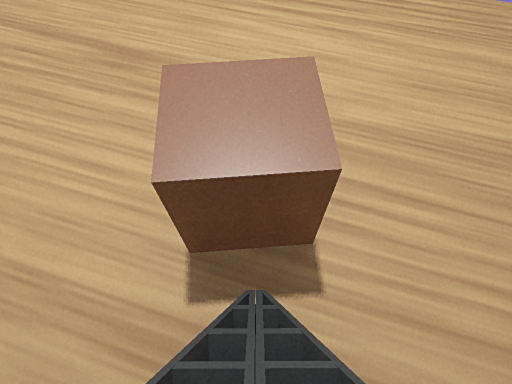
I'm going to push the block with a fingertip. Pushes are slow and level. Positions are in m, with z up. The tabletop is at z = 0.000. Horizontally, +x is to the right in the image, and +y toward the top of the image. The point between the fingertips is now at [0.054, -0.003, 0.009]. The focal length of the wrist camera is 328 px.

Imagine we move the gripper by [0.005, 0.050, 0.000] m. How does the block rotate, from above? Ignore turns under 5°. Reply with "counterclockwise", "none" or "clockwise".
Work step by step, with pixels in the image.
The push goes from [256, 306] to [267, 180].
In the image, it goes mostly up.
The center of mass is at [245, 164]. Projected to the push's height, it's at [247, 189].
The push's line passes right of the center of mass.
Pushing up, right of the center of mass, turns it counterclockwise.
Answer: counterclockwise
